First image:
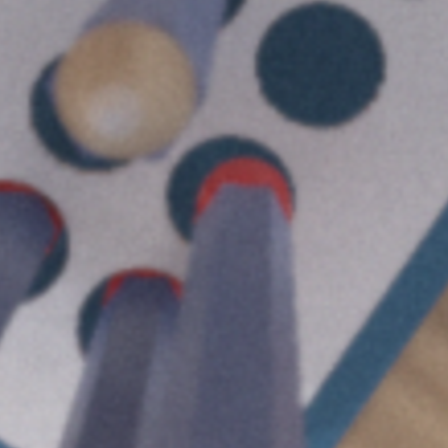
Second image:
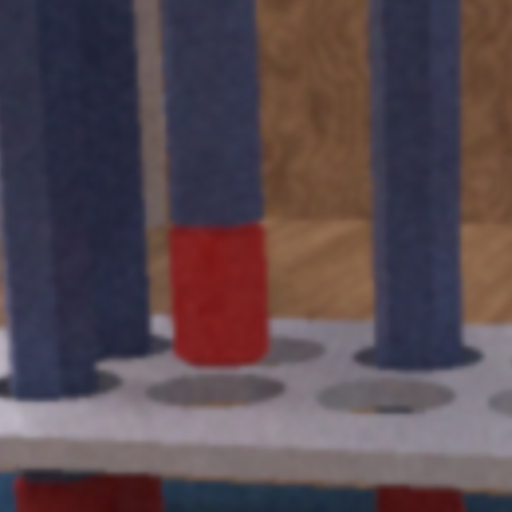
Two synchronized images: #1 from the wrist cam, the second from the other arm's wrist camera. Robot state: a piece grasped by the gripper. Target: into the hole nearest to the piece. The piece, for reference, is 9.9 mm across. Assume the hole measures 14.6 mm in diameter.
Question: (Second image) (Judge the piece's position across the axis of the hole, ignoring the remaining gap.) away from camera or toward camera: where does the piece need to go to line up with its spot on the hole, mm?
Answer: away from camera, 1.5 mm
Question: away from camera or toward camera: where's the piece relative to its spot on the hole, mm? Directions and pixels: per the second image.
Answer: toward camera, 1.5 mm
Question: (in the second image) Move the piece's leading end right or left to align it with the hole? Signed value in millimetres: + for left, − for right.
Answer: 0.8
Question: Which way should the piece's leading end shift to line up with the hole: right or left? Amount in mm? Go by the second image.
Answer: left, 0.8 mm
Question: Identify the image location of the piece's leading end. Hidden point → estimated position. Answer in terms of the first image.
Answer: (245, 202)
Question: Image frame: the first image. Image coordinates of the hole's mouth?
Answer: (230, 199)
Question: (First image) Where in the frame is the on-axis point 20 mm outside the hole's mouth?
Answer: (227, 232)
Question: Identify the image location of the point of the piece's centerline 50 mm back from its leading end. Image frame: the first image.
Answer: (239, 298)
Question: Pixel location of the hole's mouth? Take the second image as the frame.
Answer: (216, 390)
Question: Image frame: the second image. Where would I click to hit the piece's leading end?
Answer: (222, 360)
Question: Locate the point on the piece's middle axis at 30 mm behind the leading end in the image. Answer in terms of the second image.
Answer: (209, 63)
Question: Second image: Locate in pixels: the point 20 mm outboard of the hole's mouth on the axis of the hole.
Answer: (208, 198)
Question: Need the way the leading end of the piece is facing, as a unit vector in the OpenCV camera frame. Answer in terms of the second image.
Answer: [0.02, 0.96, 0.28]
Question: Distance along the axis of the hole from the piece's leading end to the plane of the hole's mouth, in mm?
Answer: 3.5 mm
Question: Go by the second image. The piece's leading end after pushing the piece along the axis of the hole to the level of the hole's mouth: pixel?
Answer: (223, 393)
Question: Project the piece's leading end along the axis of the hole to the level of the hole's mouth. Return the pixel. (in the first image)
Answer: (245, 196)
